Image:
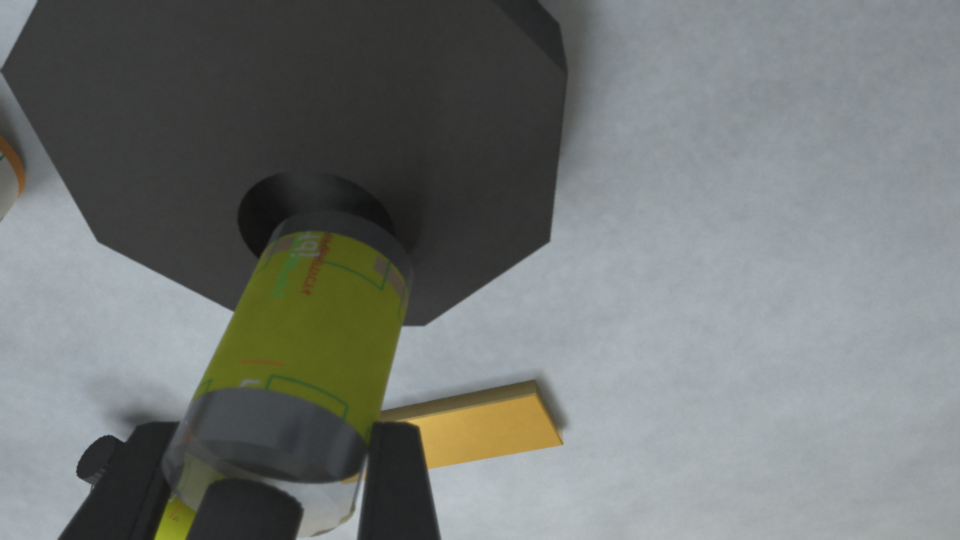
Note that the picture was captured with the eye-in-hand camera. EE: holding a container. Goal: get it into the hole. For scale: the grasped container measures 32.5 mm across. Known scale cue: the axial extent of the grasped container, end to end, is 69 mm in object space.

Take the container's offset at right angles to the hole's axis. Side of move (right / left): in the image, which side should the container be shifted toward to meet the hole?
Left
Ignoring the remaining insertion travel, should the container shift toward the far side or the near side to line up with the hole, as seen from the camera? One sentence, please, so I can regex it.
It should shift toward the near side.
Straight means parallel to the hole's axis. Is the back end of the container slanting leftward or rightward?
It slants leftward.
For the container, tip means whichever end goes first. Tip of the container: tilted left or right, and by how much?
Right by 6°
